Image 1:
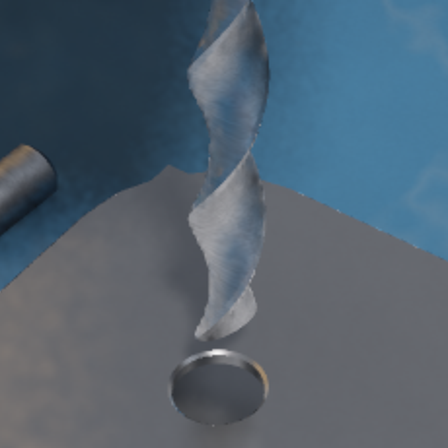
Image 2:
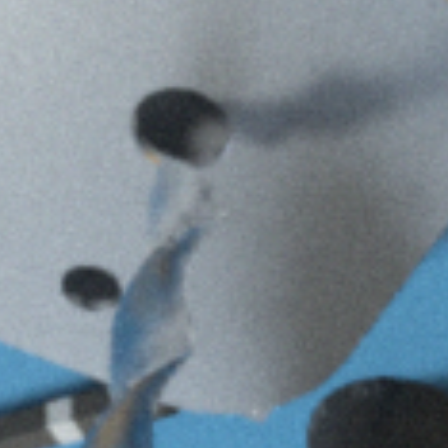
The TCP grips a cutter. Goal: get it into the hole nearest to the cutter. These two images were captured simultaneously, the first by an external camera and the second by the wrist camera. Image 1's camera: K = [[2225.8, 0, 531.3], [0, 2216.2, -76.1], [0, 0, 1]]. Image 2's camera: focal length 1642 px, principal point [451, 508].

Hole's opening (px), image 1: [218, 386]
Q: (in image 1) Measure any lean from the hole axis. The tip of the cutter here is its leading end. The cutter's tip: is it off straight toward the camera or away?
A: Away, by 3°.
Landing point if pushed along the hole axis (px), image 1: [225, 374]
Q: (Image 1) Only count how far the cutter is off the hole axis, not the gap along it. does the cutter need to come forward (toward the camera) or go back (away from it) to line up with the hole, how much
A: forward, 2 mm
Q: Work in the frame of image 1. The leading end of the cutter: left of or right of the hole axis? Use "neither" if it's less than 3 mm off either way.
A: neither
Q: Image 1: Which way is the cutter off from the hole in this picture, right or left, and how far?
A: Right, 1 mm
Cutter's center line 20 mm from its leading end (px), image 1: [227, 187]
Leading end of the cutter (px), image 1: [226, 320]
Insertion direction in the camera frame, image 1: [-0.10, 0.81, 0.58]
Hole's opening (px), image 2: [181, 130]
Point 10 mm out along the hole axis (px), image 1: [219, 321]
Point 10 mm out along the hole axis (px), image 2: [171, 189]
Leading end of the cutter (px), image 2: [191, 183]
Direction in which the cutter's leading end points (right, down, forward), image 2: [0.04, -0.74, 0.67]
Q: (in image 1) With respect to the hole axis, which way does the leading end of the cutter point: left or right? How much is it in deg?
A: 1° right
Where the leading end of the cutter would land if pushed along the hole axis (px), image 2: [199, 135]
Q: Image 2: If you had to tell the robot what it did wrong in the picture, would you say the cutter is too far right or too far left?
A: I'd say it's too far right.
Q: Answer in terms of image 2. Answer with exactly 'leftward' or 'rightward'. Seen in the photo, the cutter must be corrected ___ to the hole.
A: leftward
